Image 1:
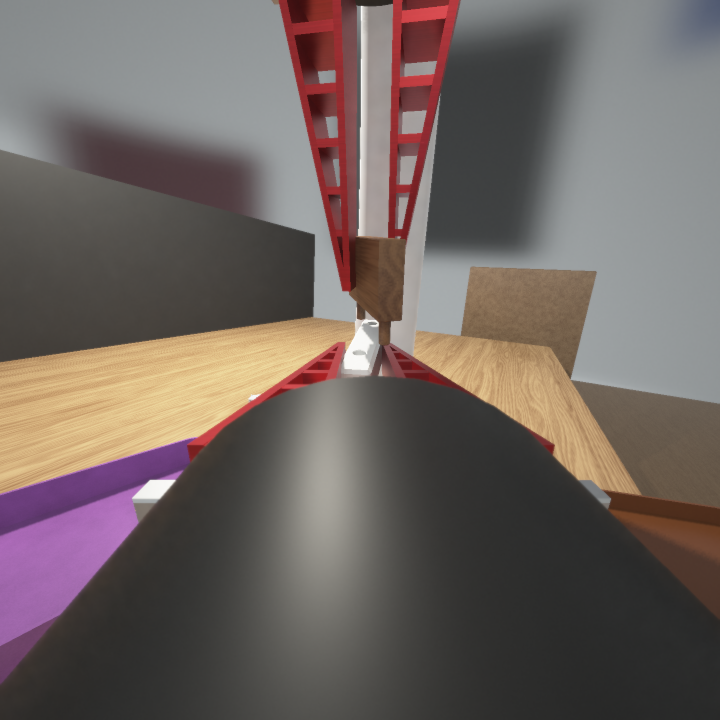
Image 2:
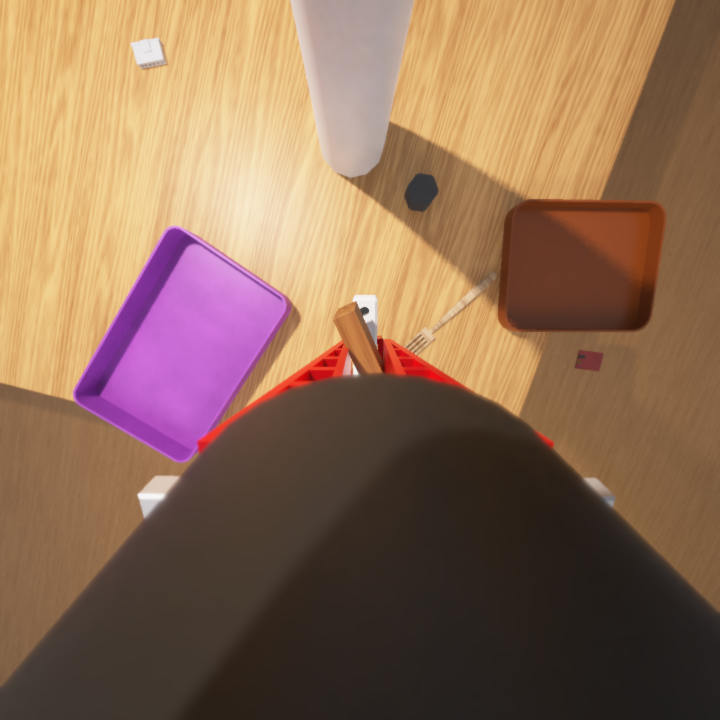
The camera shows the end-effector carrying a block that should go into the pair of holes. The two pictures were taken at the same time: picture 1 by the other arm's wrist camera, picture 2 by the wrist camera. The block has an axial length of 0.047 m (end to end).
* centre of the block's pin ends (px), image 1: (371, 329)
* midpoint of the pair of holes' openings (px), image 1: (366, 336)
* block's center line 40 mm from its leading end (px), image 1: (371, 253)
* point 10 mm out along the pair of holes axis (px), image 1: (366, 318)
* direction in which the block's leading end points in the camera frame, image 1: [0.01, 0.92, 0.40]
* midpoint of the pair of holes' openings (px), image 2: (364, 347)
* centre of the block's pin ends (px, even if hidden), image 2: (367, 345)
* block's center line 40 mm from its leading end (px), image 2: (368, 365)
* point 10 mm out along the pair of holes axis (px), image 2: (364, 352)
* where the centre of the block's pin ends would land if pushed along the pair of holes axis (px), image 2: (367, 344)
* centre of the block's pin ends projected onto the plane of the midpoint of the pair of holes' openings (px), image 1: (371, 334)
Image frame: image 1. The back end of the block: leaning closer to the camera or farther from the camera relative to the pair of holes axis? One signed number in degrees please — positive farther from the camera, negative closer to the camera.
1
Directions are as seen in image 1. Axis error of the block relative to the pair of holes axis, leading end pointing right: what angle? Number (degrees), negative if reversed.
-1
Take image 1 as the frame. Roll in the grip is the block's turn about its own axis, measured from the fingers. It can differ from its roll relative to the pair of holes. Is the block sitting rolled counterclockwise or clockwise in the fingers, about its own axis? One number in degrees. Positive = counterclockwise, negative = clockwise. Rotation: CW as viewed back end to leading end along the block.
24
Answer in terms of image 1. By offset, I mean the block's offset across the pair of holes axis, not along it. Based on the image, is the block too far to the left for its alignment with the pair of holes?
No
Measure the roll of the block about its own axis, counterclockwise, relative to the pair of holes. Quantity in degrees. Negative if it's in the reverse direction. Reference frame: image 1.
24
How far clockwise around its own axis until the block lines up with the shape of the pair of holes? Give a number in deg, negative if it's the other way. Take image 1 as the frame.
24
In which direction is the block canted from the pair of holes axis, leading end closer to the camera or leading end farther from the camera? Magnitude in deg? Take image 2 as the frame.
farther, 1°
